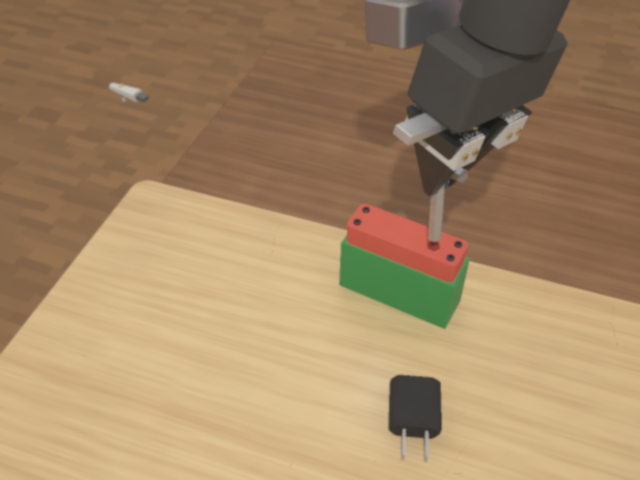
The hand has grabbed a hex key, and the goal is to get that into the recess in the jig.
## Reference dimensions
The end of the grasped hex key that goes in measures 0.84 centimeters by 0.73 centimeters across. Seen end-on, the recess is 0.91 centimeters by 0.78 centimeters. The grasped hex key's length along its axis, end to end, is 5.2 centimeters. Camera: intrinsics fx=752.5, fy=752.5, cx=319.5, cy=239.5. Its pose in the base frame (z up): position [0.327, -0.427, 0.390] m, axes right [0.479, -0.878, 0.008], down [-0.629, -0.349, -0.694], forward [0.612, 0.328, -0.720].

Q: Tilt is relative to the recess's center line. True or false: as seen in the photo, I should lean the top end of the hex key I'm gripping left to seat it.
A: False
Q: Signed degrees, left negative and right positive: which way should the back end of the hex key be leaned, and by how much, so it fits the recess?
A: +5°
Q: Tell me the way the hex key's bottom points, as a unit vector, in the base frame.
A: [-0.21, -0.14, -0.97]
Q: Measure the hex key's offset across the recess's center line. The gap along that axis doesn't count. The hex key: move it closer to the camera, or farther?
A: Farther
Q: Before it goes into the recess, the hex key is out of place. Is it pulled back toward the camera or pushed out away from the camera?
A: Pulled back
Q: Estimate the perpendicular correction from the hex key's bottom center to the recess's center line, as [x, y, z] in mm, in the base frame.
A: [1.7, 0.5, 0.0]
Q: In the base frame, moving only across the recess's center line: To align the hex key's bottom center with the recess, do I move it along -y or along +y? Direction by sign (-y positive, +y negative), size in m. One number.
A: -0.0005
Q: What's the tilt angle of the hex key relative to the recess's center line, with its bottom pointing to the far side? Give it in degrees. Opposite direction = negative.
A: -14
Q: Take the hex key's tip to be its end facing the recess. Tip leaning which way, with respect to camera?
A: Toward the camera.
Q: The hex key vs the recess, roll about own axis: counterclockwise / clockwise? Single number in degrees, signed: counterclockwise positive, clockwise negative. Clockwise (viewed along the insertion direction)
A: -19
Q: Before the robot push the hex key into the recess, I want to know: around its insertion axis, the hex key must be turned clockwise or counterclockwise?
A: Counterclockwise
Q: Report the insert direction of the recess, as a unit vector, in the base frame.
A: [0.00, 0.00, -1.00]
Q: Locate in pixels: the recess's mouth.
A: [433, 246]
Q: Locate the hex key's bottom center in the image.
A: [434, 238]
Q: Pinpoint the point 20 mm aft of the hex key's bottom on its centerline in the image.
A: [436, 209]
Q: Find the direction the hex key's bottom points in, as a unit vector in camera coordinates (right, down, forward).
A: [0.02, 0.85, 0.52]
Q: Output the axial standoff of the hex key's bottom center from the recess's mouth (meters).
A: 0.0081
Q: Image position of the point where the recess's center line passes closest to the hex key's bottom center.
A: [435, 236]
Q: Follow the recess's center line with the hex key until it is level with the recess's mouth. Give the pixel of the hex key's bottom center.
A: [433, 248]
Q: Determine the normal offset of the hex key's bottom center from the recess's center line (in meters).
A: 0.0017
